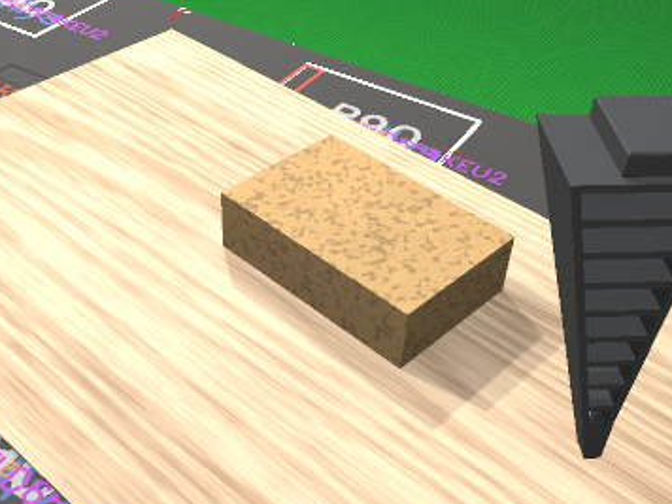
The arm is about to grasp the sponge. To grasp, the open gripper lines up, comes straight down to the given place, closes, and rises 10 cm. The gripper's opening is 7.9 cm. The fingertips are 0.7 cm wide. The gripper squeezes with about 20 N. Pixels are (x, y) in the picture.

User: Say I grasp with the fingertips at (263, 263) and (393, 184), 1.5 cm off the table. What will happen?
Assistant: It's held firmly, and lifts cleanly.
